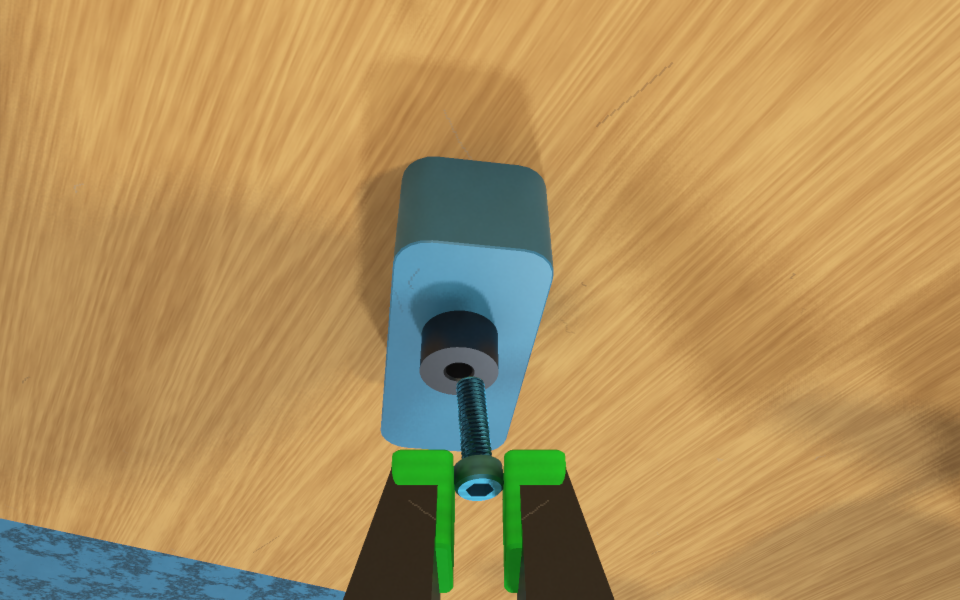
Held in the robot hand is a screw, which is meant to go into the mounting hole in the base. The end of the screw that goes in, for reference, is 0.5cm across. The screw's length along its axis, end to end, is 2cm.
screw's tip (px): [470, 384]
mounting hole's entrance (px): [459, 372]
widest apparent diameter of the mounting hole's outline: 27 px
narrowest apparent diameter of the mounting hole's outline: 16 px
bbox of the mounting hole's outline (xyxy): [445, 363, 472, 380]
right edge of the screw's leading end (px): [484, 383]
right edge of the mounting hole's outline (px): [472, 372]
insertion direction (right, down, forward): [0.00, -0.74, 0.68]
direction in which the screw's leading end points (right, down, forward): [-0.08, -0.73, 0.68]
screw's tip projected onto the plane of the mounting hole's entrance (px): [470, 327]
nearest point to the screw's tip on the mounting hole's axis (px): [457, 428]

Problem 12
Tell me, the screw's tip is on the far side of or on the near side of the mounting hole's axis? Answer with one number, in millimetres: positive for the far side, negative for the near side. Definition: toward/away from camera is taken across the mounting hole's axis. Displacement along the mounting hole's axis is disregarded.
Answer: -14

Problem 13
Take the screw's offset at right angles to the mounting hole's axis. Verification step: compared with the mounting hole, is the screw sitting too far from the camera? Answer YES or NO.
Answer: NO

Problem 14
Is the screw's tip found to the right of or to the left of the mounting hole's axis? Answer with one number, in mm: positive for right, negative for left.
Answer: 2

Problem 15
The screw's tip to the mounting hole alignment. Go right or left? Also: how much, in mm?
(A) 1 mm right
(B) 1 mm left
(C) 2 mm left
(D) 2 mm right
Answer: C

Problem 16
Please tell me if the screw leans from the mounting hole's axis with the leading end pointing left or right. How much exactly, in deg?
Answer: left, 5 deg

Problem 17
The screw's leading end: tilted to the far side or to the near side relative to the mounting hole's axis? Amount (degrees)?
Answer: far side, 1 deg
